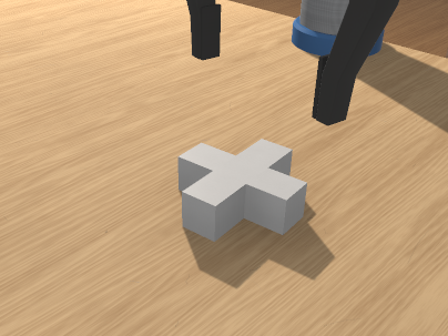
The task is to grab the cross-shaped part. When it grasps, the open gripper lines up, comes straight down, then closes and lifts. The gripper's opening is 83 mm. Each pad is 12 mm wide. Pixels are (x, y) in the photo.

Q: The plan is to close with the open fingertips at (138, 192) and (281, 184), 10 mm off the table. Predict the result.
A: It's held firmly, and lifts cleanly.
